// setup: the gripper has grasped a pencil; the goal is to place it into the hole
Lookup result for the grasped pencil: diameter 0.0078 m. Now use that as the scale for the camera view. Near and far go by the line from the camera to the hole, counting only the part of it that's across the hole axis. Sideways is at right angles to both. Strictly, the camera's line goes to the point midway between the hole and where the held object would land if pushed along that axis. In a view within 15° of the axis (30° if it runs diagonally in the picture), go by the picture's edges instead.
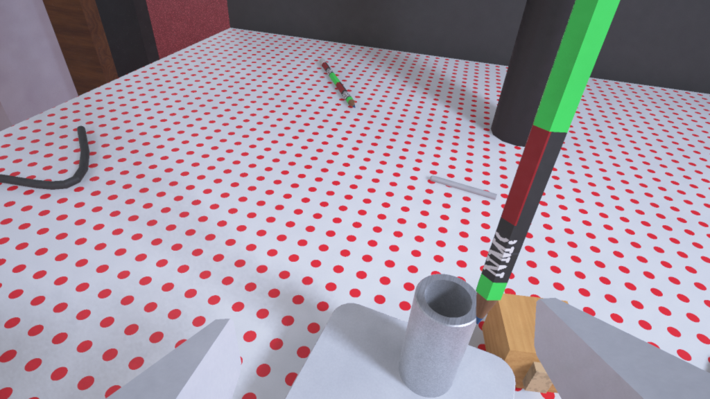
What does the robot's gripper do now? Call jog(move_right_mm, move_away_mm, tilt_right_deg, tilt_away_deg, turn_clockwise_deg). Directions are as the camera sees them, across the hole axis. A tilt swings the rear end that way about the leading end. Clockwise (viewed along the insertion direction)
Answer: jog(-10.5, 10.1, 1, -5, 0)
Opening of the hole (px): (448, 297)
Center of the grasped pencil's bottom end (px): (477, 323)
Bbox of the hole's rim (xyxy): [424, 279, 472, 317]
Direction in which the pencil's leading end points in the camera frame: [-0.09, 0.85, 0.52]
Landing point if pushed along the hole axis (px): (472, 334)
